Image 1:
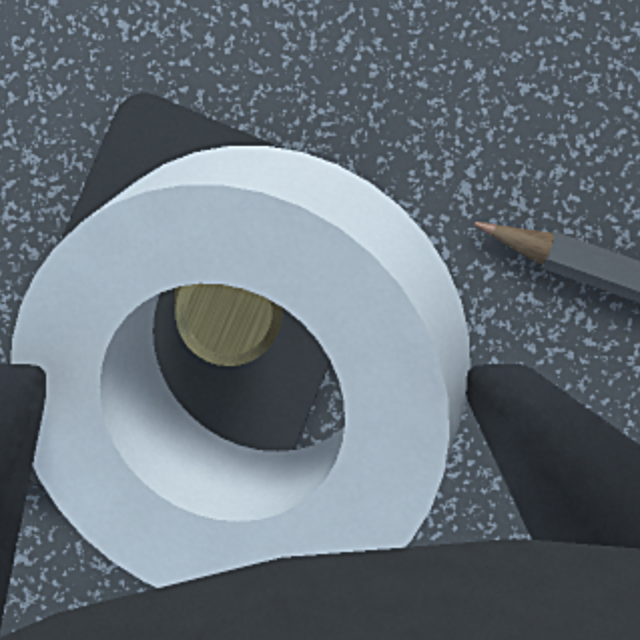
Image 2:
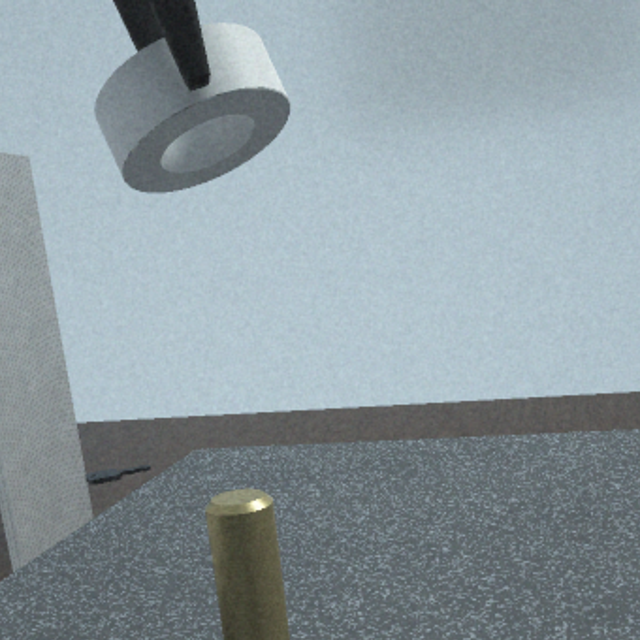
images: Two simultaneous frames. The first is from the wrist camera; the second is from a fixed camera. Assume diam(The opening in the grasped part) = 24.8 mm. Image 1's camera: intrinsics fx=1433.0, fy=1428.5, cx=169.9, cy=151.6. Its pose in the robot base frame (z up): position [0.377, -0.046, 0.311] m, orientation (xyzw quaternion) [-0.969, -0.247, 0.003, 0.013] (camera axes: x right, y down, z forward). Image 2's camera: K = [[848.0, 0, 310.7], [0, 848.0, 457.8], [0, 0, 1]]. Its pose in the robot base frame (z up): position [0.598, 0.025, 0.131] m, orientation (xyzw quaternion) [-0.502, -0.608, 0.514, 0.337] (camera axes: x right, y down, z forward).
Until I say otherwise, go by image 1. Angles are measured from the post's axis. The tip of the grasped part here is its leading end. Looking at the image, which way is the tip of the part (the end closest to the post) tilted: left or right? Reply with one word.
right
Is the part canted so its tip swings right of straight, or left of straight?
Right
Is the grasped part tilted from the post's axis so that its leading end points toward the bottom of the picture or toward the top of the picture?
up
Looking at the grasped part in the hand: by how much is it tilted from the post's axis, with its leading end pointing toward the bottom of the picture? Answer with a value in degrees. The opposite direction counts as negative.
-15.0
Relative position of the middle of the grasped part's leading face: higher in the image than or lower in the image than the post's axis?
higher
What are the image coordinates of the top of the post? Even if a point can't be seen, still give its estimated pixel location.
[229, 313]
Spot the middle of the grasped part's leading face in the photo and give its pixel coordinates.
[261, 344]
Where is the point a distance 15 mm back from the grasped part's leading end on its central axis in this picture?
[222, 399]
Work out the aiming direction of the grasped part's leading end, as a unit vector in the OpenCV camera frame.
[0.31, -0.23, 0.92]
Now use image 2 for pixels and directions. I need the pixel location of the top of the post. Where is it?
[238, 496]
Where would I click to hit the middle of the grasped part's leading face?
[208, 144]
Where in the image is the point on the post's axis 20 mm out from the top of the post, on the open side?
[228, 423]
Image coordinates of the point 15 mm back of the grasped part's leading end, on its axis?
[182, 89]
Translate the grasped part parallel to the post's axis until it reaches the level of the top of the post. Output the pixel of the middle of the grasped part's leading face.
[253, 494]
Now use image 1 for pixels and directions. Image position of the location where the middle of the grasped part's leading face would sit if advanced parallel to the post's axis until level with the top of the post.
[228, 288]
